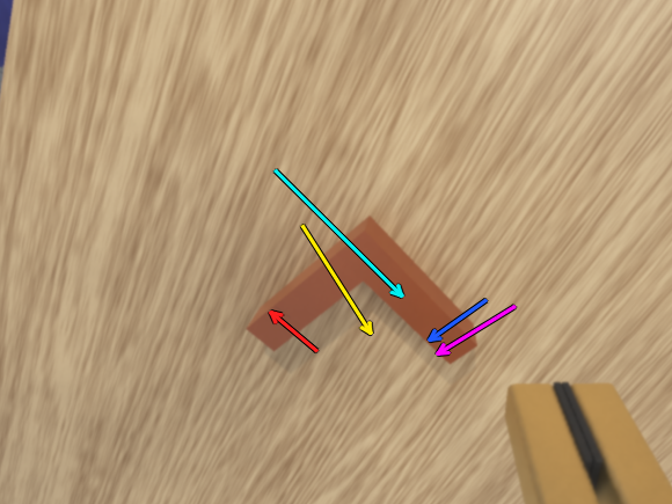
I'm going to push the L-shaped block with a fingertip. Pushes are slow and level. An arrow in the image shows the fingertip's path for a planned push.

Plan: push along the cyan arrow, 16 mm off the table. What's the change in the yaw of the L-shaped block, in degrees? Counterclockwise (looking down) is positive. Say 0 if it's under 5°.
-40
